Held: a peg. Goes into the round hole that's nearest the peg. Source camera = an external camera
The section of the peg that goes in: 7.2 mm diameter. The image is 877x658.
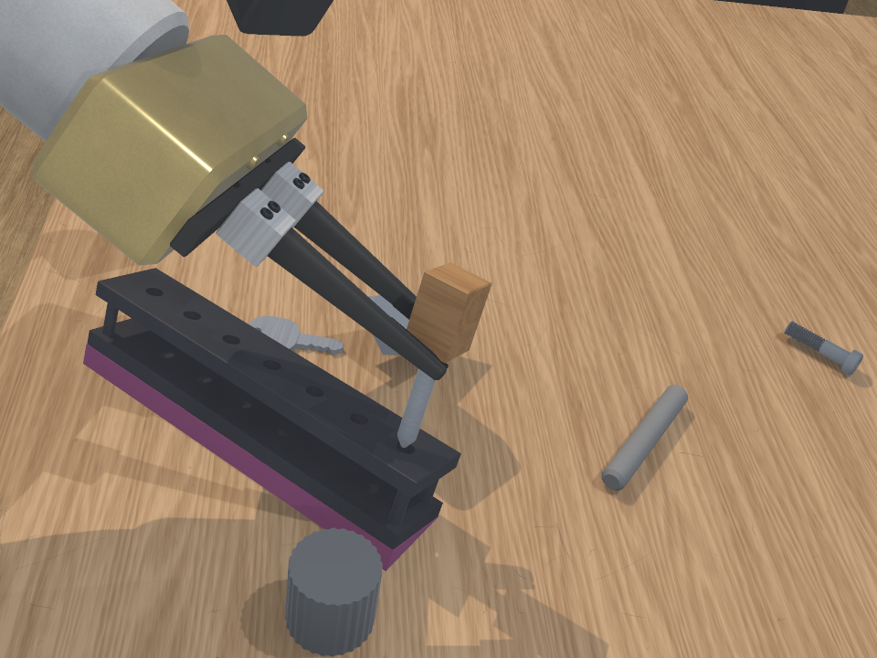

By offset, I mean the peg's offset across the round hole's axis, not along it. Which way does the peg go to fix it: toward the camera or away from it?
Away from the camera, 2 mm.
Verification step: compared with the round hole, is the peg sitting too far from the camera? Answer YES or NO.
NO
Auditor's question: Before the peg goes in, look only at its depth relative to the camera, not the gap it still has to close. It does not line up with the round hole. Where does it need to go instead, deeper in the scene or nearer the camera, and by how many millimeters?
Deeper in the scene, 2 mm
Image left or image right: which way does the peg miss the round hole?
Image left
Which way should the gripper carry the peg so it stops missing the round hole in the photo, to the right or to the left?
It should carry it to the right.
